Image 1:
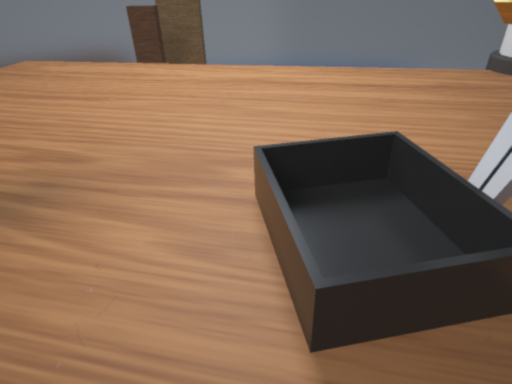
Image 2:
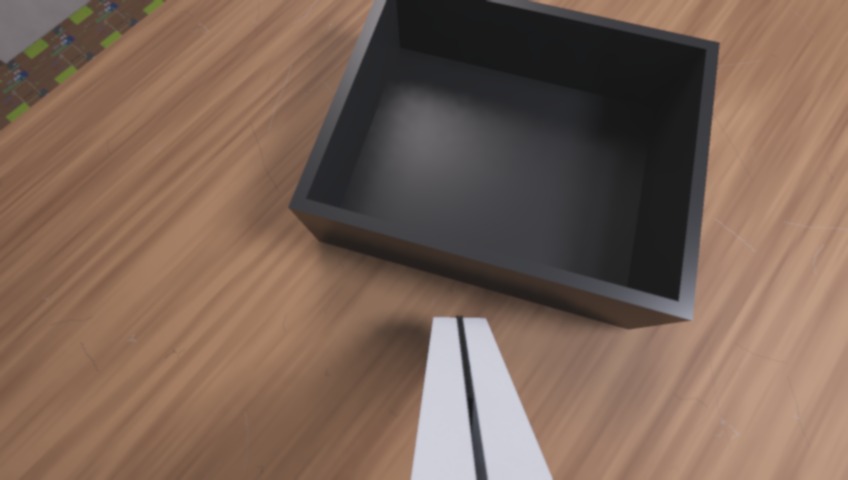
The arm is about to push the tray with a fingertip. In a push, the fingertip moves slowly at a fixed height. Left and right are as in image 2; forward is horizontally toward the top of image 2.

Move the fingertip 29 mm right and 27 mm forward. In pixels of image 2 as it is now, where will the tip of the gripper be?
(543, 248)

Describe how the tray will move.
It slides, and turns counterclockwise by about 15° (seen from above).
